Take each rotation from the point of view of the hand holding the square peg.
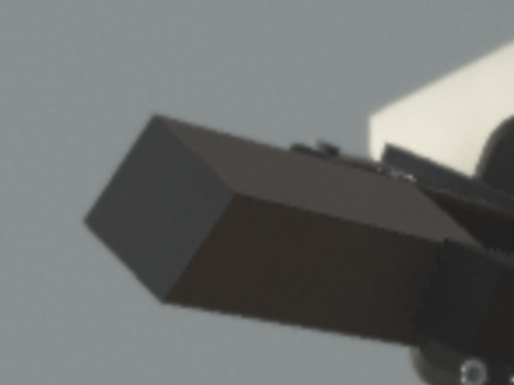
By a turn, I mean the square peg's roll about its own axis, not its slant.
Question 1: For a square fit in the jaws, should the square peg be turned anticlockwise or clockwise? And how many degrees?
16° clockwise
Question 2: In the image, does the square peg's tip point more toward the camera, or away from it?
toward
